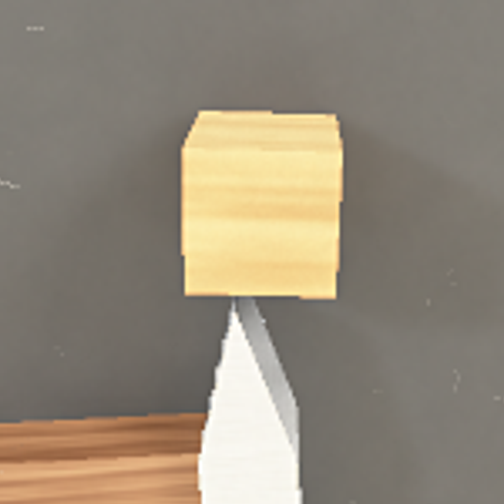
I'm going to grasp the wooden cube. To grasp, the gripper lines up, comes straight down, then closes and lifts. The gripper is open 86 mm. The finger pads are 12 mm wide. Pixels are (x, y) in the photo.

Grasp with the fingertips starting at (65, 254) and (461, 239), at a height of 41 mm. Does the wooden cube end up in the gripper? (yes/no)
no
